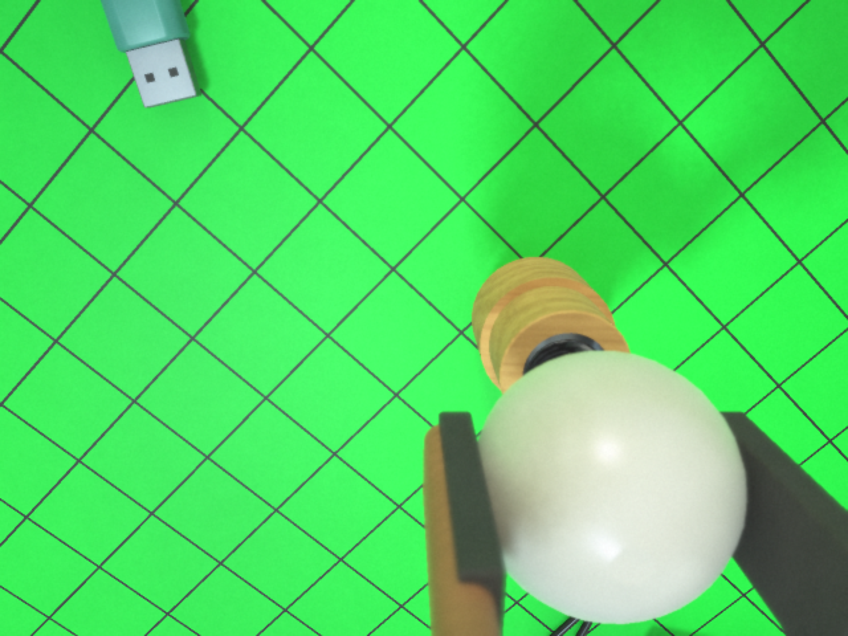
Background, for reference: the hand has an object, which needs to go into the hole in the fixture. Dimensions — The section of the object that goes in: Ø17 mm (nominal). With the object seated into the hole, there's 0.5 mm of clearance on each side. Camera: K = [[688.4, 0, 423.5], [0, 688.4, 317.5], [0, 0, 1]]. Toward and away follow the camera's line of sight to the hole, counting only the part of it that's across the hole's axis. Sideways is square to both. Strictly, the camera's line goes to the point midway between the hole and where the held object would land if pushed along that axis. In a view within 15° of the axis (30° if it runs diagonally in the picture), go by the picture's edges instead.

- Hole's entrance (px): (566, 374)
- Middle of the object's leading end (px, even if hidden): (565, 376)
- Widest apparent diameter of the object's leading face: 77 px
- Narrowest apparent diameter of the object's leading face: 69 px
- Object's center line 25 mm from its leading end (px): (586, 435)
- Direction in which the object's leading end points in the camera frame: [0.06, -0.32, 0.95]
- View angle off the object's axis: 24.6°
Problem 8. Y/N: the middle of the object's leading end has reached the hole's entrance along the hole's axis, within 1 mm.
Yes
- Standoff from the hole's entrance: 0.8 mm
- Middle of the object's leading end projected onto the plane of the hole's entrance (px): (564, 374)
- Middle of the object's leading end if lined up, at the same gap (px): (567, 376)
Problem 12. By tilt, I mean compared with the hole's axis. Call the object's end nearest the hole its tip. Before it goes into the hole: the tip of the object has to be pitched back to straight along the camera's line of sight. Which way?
Toward the lens
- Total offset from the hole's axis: 0.3 mm
